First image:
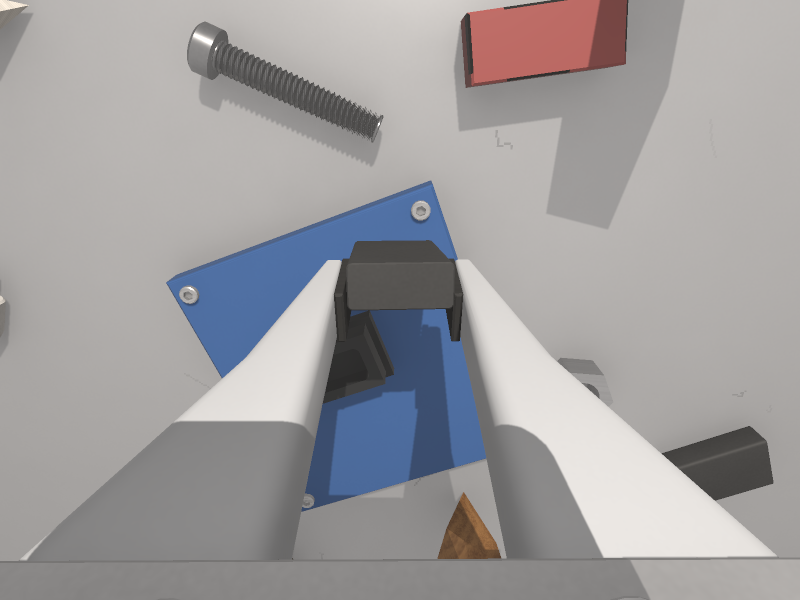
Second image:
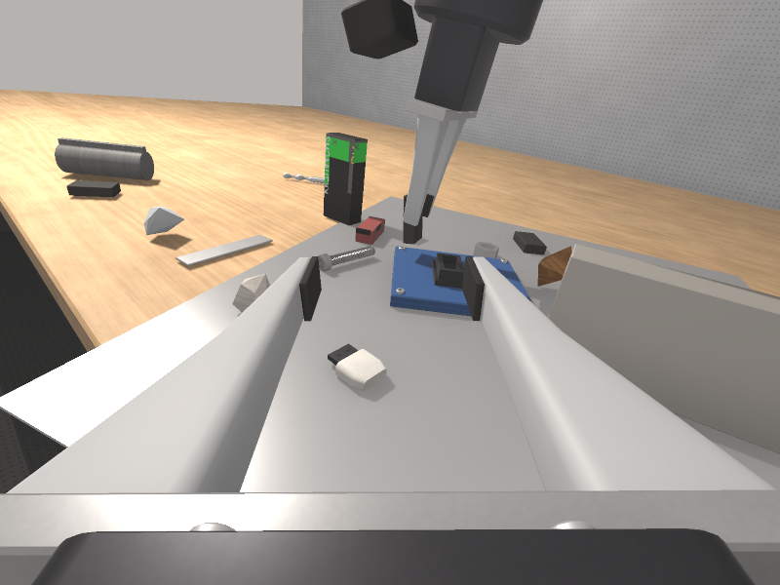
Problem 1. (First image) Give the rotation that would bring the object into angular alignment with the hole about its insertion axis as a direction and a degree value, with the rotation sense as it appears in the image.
anticlockwise 20.0 deg

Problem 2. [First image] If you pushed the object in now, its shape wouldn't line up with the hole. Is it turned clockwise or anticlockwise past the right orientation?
It's turned clockwise past it.

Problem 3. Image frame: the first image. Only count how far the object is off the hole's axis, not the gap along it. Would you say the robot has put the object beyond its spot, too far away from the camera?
No

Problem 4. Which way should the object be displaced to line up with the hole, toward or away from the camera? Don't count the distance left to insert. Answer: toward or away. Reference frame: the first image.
away

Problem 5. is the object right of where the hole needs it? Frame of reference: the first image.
yes

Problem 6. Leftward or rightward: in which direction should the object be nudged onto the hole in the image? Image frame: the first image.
Leftward

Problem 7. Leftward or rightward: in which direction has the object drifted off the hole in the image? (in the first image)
Rightward

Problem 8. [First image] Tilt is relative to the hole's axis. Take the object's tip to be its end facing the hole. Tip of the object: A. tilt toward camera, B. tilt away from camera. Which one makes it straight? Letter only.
A
